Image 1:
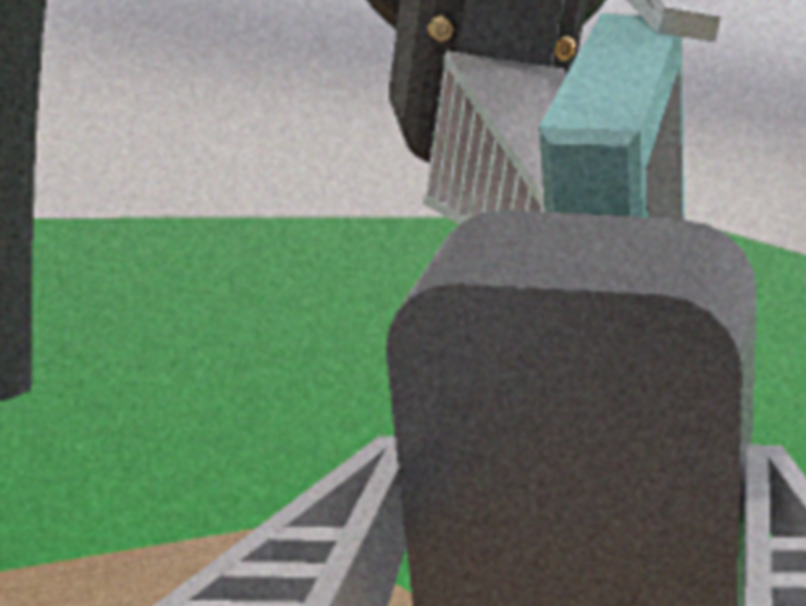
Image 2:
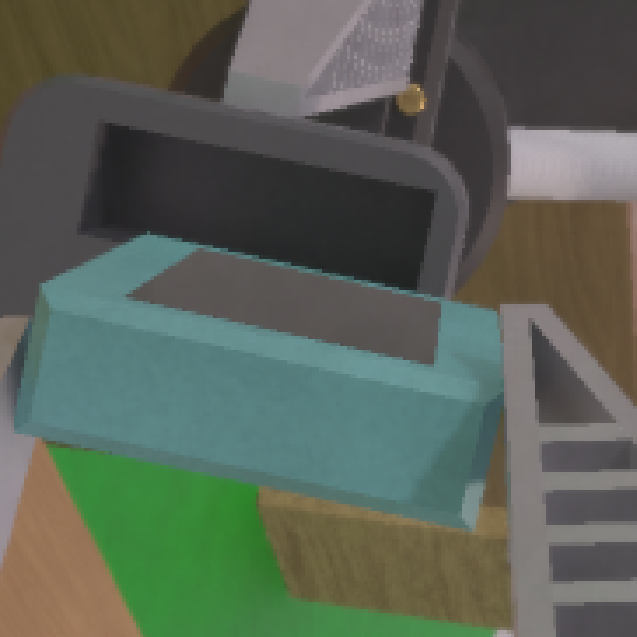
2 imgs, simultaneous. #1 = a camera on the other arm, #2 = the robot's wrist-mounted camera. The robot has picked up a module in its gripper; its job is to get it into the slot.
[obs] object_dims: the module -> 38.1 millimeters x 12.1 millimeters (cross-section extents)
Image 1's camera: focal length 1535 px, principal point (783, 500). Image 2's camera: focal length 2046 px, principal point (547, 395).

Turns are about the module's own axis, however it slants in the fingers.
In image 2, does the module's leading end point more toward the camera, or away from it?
away
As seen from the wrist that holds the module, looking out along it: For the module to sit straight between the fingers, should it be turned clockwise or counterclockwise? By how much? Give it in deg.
counterclockwise, 14°
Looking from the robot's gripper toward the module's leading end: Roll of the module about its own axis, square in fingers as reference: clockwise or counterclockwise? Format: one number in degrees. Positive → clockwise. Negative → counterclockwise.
14
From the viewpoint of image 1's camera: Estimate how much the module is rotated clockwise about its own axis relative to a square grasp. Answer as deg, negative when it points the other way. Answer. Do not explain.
-14
